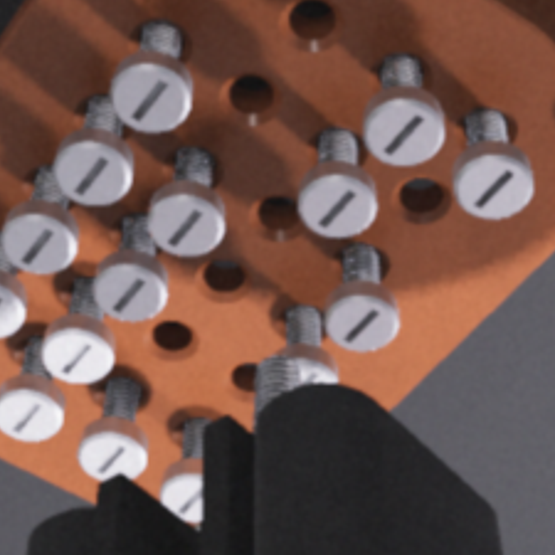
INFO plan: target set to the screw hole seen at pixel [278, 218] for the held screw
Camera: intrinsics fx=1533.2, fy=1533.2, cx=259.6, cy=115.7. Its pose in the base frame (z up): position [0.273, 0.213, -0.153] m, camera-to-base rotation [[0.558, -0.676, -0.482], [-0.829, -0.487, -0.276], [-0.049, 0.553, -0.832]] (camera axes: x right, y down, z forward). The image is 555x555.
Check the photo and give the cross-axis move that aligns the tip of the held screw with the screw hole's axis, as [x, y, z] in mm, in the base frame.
[-8.1, -3.9, 0.0]
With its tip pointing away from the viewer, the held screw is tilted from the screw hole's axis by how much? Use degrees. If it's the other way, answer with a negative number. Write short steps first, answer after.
Tip at x=279, y=370
10 mm back along its center line: x=274, y=457
If it were straight, that would be at x=274, y=457
The difference has a component of 0.0 px toward the viewer
At about 8.87 px/mm, that's 0.0 / 8.87 = 0.0 mm
Its rear end leans asin(0.0 / 10) = 0° that way
Final answer: 0
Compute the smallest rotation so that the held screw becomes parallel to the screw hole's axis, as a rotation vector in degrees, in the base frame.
[0, 0, 0]
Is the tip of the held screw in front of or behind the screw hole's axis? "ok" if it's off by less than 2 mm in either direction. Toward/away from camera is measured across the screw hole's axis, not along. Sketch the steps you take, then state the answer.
Tip at x=279, y=370, screw hole at x=278, y=218
Gap along the axis ≈ 32.9 mm
Pushed straight in, it lands at x=291, y=149
Its miss has a component of 69.1 px toward the viewer
Scale that way ≈ 7.71 px/mm
Offset = 69.1 / 7.71 = 9.0 mm
Final answer: In front
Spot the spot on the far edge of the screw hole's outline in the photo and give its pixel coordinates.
x=277, y=235
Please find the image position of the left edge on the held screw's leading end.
x=256, y=369
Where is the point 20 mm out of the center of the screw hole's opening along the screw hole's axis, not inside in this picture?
x=270, y=345
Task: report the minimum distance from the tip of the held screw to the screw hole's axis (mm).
9.0 mm
